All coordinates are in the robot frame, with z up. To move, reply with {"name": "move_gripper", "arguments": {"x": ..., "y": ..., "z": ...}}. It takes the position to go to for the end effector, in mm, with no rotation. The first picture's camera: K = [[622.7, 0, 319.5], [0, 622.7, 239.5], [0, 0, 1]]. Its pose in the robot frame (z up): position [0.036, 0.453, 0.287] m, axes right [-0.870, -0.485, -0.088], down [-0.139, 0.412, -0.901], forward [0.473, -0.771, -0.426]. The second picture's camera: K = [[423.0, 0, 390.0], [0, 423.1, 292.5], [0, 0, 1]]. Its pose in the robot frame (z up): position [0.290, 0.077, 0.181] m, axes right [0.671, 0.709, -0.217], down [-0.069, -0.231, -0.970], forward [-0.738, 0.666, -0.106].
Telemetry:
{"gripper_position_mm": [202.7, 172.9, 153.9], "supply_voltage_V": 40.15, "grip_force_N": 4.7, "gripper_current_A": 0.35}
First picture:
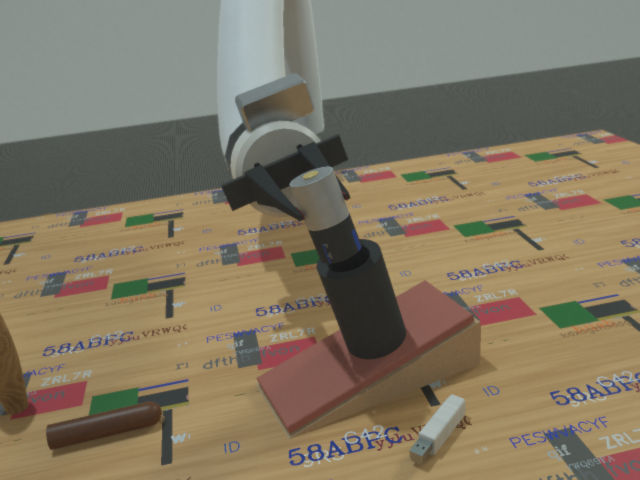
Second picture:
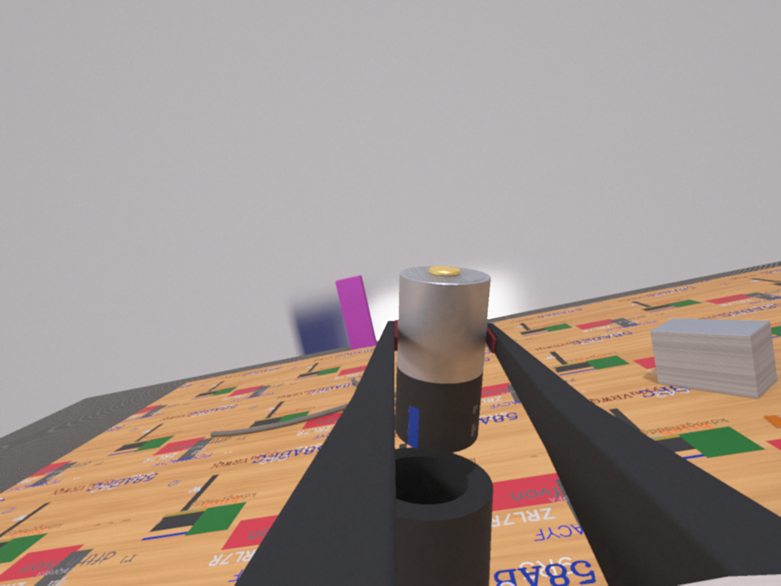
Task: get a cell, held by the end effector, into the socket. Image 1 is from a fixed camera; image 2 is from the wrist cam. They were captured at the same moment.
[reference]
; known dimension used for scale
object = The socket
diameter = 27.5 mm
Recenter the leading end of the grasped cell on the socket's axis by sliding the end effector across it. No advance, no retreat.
{"name": "move_gripper", "arguments": {"x": 205.9, "y": 163.7, "z": 155.3}}
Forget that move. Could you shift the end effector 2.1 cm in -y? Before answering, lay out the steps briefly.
Now at [202.7, 172.9, 153.9]
Move by [0.0, -21.0, 0.0]
x: 202.7 + 0.0 = 202.7
y: 172.9 - 21.0 = 151.9
z: 153.9 + 0.0 = 153.9
Answer: {"name": "move_gripper", "arguments": {"x": 202.7, "y": 151.9, "z": 153.9}}
